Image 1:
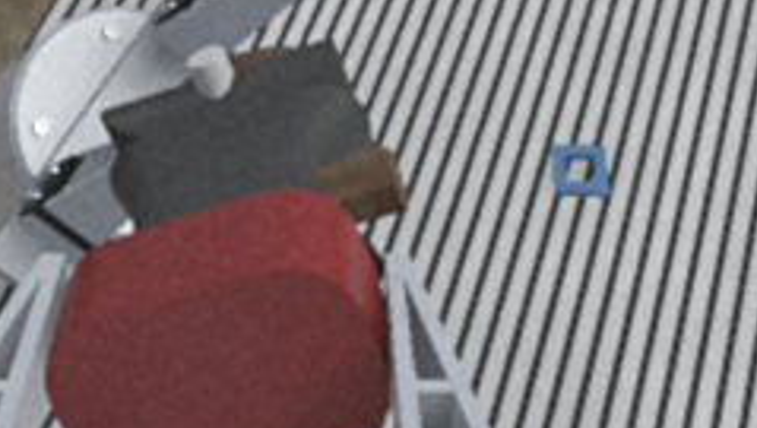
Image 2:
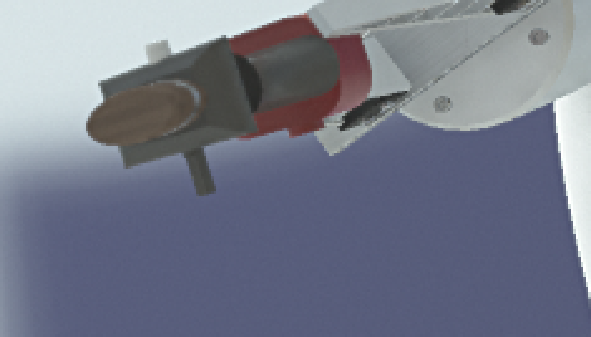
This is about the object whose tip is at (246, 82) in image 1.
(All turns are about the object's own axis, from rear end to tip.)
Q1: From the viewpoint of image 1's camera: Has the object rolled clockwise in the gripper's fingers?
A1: no
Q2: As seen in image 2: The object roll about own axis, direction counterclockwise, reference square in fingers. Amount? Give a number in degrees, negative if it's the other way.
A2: -20
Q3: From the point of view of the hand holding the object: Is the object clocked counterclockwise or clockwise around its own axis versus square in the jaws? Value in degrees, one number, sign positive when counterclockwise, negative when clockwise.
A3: 20
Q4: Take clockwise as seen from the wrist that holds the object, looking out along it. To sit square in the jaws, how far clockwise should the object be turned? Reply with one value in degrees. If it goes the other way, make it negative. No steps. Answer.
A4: 20
